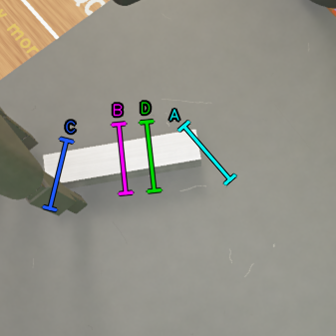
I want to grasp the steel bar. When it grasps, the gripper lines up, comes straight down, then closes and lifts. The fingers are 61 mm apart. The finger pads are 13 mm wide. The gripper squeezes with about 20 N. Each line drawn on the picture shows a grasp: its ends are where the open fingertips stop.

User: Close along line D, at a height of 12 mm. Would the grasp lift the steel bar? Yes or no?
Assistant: Yes
